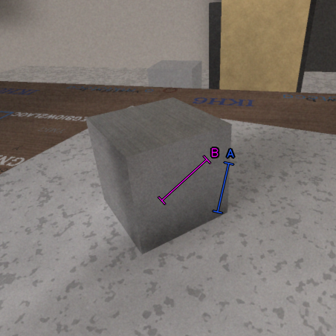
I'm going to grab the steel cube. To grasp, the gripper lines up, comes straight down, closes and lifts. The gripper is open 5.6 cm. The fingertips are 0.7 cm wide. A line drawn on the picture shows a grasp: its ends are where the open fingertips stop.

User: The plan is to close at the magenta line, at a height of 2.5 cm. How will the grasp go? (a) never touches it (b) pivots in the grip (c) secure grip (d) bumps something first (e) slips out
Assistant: d
